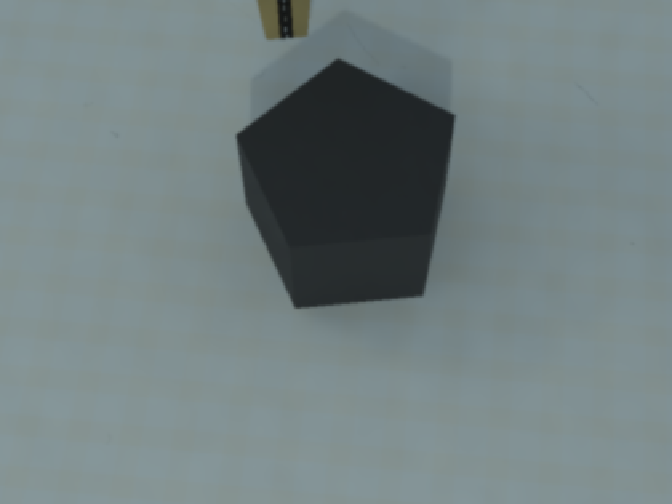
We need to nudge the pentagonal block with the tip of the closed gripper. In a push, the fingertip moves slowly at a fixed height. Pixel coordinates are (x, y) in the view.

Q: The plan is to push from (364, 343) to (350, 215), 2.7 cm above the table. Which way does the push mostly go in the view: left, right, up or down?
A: up

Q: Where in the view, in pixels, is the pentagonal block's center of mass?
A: (350, 191)

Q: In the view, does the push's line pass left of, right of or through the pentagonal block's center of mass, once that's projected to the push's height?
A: Through it

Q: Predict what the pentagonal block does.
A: It slides along with almost no turn.
